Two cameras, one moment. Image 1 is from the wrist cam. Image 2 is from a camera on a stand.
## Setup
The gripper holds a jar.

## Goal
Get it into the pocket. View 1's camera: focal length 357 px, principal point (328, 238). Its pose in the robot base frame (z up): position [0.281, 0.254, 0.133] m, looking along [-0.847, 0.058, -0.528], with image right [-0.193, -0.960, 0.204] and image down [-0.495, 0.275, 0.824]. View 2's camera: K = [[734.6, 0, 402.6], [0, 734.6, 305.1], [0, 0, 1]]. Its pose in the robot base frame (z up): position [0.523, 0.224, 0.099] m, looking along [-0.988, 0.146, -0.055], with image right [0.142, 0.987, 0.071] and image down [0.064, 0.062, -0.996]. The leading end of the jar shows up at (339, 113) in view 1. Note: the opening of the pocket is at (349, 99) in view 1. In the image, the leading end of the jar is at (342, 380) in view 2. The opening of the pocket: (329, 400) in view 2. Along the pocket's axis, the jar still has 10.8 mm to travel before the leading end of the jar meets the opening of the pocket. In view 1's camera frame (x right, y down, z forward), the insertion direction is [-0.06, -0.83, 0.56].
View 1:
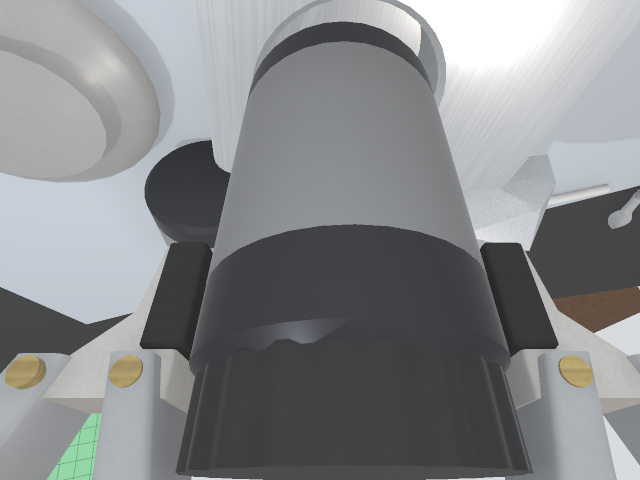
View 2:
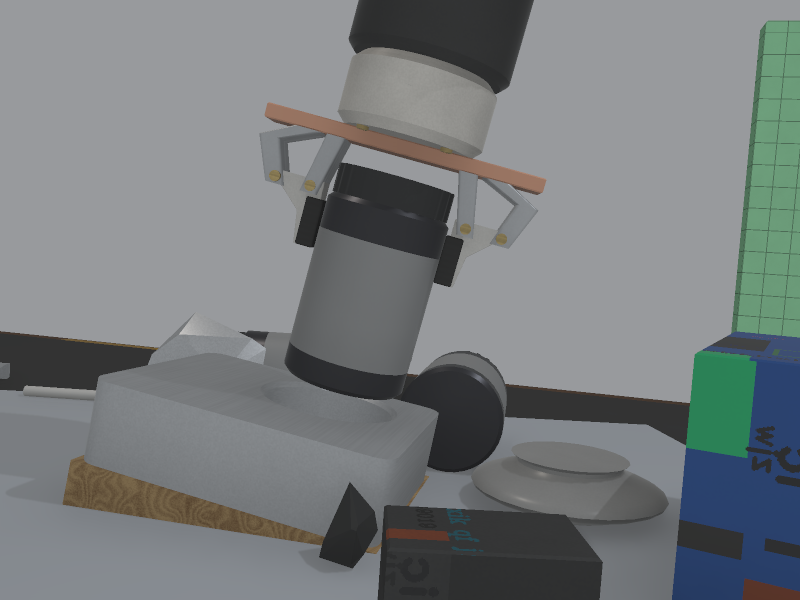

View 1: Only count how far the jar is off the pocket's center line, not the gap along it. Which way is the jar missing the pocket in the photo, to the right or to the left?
It's missing it to the left.

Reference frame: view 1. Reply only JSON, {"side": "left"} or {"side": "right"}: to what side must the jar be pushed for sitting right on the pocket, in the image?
{"side": "right"}

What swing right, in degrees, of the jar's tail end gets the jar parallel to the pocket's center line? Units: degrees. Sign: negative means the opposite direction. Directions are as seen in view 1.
3

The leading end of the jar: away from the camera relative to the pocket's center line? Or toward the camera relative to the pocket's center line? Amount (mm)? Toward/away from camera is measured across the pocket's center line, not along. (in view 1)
toward, 3.6 mm

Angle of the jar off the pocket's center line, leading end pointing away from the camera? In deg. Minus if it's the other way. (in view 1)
2
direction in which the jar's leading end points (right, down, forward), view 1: [0.00, -0.81, 0.58]
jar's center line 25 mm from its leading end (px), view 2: (357, 324)
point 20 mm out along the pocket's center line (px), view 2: (338, 356)
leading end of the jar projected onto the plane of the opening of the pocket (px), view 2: (337, 404)
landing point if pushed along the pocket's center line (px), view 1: (336, 91)
